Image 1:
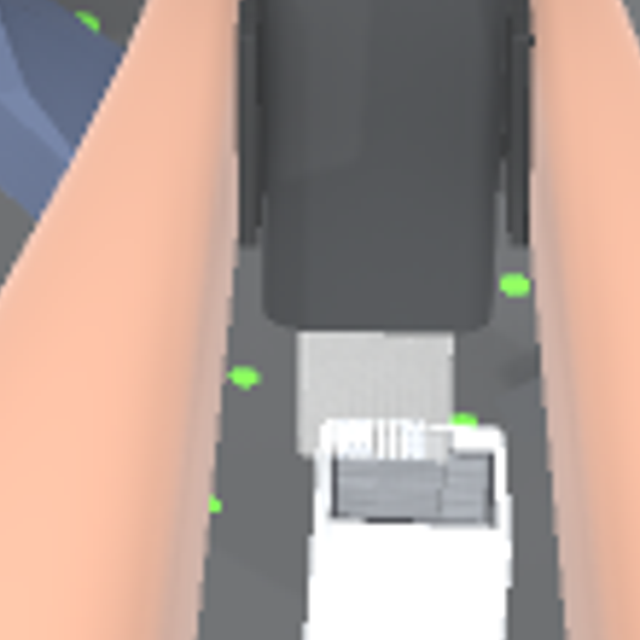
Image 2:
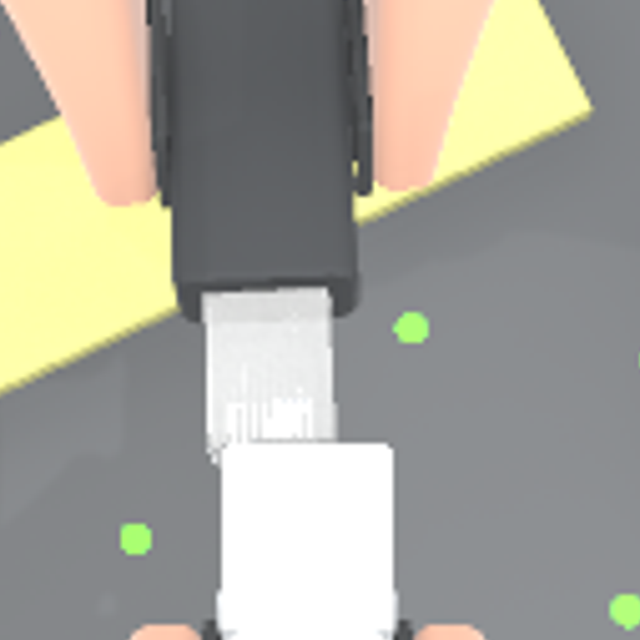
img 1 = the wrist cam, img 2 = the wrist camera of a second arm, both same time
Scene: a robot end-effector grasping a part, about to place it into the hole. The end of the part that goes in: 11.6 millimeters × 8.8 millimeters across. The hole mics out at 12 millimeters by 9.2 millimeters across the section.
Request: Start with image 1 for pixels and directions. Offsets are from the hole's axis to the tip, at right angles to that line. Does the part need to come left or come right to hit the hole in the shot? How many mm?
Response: Right, 3 mm
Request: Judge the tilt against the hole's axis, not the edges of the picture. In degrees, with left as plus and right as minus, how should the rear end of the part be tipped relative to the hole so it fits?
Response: -2°
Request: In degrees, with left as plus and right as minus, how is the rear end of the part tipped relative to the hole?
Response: +2°
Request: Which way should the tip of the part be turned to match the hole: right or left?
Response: Left
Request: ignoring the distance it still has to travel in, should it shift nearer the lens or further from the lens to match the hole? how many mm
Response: nearer the lens, 3 mm
